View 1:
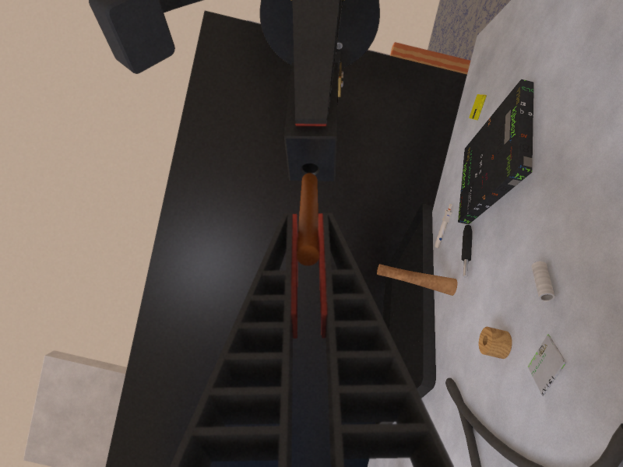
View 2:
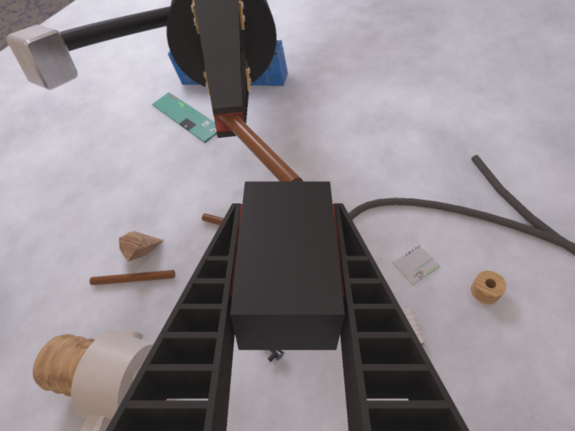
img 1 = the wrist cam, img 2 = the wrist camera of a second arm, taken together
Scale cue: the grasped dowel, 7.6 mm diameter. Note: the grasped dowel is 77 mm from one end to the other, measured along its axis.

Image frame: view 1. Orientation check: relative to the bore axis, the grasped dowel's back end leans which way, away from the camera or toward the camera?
toward
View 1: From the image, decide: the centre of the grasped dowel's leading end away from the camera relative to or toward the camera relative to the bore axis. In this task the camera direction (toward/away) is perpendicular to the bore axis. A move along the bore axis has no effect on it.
toward
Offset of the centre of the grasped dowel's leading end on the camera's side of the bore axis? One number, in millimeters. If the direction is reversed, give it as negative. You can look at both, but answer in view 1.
3
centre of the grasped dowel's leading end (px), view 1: (309, 180)
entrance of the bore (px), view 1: (310, 169)
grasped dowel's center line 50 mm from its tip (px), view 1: (308, 221)
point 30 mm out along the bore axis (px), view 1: (307, 217)
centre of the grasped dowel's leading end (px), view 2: (295, 185)
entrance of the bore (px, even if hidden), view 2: (303, 201)
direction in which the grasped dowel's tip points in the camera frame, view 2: [0.53, 0.60, -0.60]
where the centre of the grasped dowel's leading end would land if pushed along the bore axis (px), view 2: (295, 201)
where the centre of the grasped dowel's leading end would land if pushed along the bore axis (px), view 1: (310, 165)
